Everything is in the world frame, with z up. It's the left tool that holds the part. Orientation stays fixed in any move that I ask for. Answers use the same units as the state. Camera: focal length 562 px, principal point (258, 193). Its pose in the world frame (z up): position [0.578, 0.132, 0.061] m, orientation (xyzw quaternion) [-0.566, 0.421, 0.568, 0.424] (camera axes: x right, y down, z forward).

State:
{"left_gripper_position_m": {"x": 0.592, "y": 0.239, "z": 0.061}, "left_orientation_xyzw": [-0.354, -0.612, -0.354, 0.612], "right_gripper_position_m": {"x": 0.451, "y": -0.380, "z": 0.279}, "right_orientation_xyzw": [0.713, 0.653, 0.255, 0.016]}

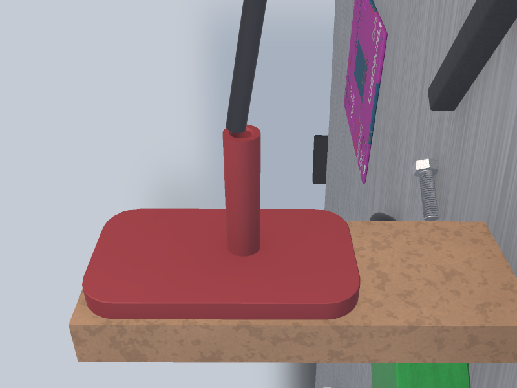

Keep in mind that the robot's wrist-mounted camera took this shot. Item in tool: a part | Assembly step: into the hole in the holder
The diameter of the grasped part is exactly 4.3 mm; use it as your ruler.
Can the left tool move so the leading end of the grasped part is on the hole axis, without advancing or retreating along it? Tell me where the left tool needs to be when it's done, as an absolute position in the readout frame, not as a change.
{"x": 0.592, "y": 0.241, "z": 0.060}
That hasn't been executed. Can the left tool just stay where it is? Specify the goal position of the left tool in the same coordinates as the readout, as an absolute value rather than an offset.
{"x": 0.592, "y": 0.239, "z": 0.061}
